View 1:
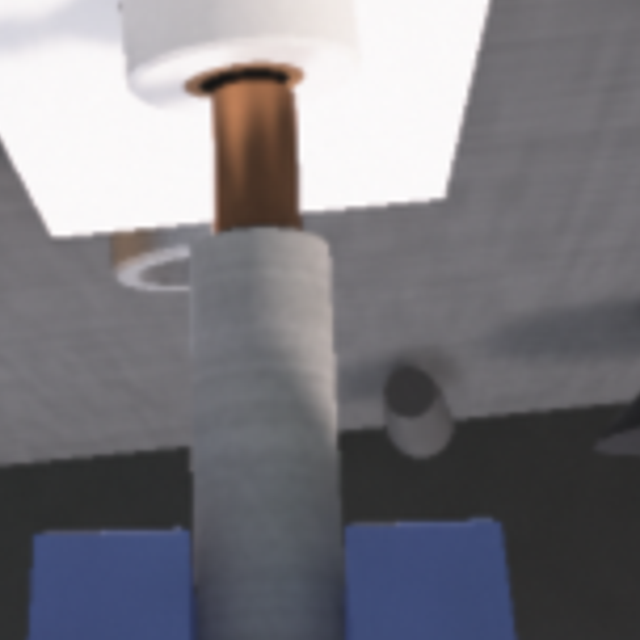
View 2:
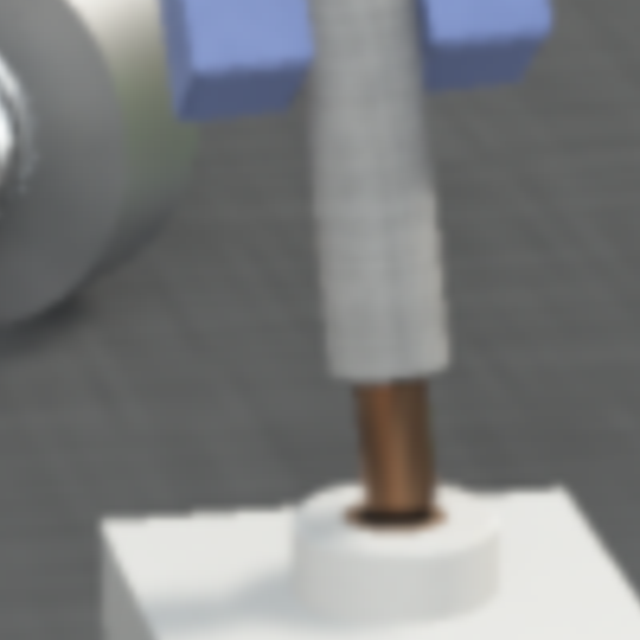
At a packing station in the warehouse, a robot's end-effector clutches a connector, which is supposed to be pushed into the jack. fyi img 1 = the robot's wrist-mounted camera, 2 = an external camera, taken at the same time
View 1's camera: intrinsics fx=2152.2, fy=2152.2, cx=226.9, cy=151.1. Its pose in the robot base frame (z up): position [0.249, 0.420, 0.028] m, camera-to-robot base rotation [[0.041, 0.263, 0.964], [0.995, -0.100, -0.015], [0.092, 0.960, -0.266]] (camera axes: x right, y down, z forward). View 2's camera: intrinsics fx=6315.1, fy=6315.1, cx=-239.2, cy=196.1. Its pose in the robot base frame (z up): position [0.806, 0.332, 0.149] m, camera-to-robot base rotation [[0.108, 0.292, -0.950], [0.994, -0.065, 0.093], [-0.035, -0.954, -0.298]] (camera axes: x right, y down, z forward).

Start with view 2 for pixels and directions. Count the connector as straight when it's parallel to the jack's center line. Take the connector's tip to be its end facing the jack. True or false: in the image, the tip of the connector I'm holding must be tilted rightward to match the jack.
False

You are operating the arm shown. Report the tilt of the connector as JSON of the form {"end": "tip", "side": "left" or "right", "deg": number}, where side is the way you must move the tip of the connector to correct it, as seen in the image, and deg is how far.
{"end": "tip", "side": "left", "deg": 5}

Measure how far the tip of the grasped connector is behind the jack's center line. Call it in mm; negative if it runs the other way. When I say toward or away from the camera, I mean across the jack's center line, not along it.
0.1

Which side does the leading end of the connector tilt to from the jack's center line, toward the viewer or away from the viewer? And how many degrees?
5 degrees toward

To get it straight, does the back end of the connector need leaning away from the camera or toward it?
Toward the camera
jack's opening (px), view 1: (244, 81)
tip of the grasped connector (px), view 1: (253, 86)
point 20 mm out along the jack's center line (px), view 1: (275, 393)
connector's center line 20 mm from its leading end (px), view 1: (263, 393)
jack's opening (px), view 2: (394, 515)
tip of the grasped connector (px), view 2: (402, 510)
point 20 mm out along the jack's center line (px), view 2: (393, 255)
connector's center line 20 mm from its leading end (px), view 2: (377, 244)
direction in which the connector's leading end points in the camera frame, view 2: [0.11, 0.97, 0.20]
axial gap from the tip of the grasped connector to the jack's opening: 0.4 mm
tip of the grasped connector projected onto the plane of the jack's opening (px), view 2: (402, 515)
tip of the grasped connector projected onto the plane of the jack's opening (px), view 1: (253, 80)
